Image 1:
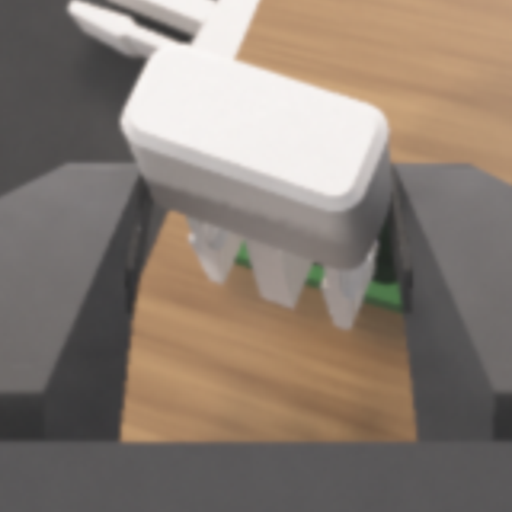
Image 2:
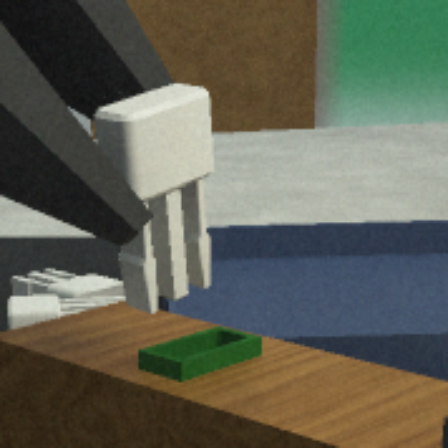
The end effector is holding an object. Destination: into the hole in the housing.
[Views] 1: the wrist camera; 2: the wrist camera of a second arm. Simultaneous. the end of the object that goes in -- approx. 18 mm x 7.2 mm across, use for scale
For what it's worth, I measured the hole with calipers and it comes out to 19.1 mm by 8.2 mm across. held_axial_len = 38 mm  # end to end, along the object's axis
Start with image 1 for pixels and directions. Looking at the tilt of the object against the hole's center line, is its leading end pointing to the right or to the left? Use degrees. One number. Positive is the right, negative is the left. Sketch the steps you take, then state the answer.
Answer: Leading end at (290, 274)
30 mm back along its center line: (262, 159)
If it were straight, that would be at (205, 164)
The difference has a component of 55.3 px to the right
At about 10.83 px/mm, that's 55.3 / 10.83 = 5.1 mm
Its tail end leans asin(5.1 / 30) = 10° that way, so its leading end points to the left
Answer: -10

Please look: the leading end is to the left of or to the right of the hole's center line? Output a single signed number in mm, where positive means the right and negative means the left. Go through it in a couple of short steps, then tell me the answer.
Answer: Leading end at (290, 274), hole at (330, 232)
Gap along the axis ≈ 8.2 mm
Pushed straight in, it lands at (309, 298)
Its miss has a component of 22.4 px to the left
Scale that way ≈ 8.72 px/mm
Offset = 22.4 / 8.72 = 2.6 mm
Answer: -2.6

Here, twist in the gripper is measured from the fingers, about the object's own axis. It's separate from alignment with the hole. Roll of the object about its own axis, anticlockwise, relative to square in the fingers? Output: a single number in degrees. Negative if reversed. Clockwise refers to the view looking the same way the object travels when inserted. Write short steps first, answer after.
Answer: Across its leading end, its midline runs from (221, 249) to (361, 300)
Square in the fingers, that would run from (215, 277) to (367, 271)
So it's rolled about 23° clockwise
Answer: -23

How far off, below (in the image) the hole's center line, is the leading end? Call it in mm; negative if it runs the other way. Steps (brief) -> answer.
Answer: Leading end at (290, 274), hole at (330, 232)
Gap along the axis ≈ 8.2 mm
Pushed straight in, it lands at (309, 298)
Its miss has a component of 63.9 px toward the bottom of the picture
Scale that way ≈ 8.42 px/mm
Offset = 63.9 / 8.42 = 7.6 mm
Answer: 7.6

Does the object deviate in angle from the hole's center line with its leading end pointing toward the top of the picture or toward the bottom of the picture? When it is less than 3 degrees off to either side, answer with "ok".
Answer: ok
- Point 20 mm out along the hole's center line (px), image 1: (285, 163)
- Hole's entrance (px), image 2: (200, 343)
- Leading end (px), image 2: (168, 295)
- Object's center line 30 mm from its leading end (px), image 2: (155, 143)
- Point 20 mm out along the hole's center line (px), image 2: (199, 239)
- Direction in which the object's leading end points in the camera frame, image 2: [0.09, 0.88, 0.46]
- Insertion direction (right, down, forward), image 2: [0.02, 0.95, 0.32]
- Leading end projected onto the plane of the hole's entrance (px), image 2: (169, 336)

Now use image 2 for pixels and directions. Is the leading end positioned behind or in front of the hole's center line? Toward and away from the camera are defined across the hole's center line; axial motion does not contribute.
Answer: Behind
